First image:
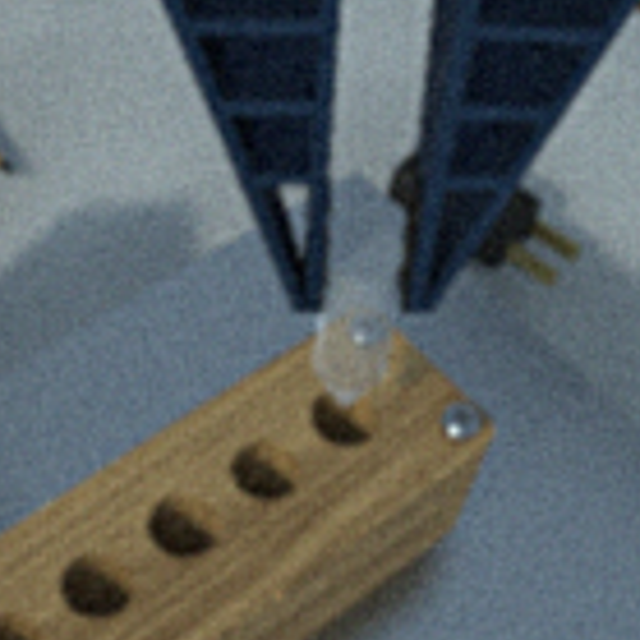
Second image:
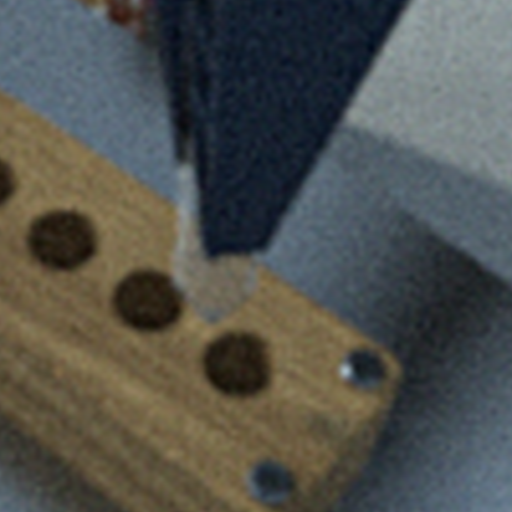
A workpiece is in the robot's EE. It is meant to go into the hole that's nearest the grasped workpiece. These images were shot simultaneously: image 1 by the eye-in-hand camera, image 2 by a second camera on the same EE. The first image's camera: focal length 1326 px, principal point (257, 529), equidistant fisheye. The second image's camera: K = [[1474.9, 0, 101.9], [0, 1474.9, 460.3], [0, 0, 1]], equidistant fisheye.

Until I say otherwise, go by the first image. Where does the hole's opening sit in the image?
(343, 417)

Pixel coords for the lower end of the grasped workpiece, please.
(345, 398)

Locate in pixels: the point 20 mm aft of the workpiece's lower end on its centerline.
(356, 321)

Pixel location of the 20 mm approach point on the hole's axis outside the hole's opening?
(361, 346)

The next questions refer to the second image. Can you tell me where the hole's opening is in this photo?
(239, 363)

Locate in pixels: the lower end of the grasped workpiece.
(211, 316)

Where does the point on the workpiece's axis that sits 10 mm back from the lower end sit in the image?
(215, 276)

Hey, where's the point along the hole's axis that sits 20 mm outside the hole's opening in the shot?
(253, 295)

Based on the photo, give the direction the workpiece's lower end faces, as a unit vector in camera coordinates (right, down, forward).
[0.00, 0.46, 0.89]

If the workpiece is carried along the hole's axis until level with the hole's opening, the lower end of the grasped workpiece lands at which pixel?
(204, 358)

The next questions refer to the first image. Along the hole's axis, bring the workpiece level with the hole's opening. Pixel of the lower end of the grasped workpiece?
(334, 442)

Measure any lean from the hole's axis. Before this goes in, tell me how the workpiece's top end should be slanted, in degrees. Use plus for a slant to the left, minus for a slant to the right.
-3°

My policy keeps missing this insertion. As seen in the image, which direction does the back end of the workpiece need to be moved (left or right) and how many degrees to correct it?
Right, 3 degrees

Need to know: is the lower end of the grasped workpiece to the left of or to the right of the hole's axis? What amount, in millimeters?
0.5 mm left

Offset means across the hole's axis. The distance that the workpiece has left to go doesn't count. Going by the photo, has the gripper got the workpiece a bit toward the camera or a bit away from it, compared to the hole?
A bit toward the camera, 5.3 mm.

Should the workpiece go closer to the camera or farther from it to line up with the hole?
Farther
